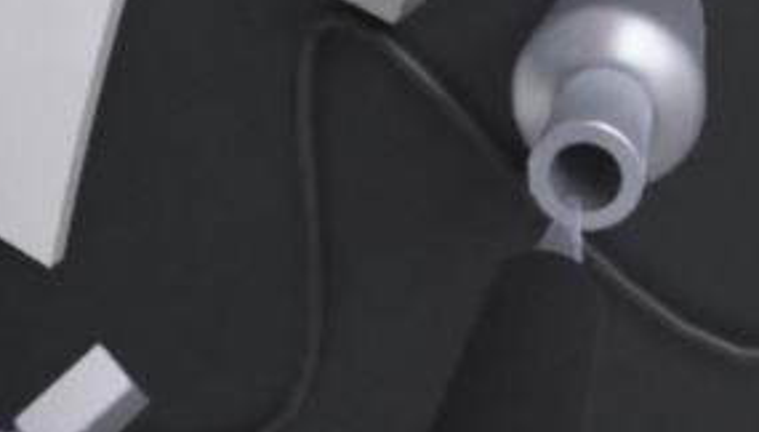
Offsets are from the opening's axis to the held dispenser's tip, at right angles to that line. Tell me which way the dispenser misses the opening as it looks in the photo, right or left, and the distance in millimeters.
Left, 0.7 millimeters
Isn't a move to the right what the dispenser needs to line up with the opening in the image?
Yes
